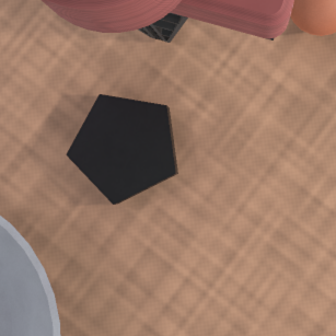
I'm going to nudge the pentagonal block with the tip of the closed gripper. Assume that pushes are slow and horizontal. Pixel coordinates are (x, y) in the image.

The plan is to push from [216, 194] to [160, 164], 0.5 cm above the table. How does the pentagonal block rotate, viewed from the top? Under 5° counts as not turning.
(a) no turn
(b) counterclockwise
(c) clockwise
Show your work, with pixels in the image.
In the image, it goes mostly left.
The center of mass is at [126, 146].
The push's line passes through the center of mass.
Pushing left, through the center of mass, slides it with almost no turn.
Answer: a
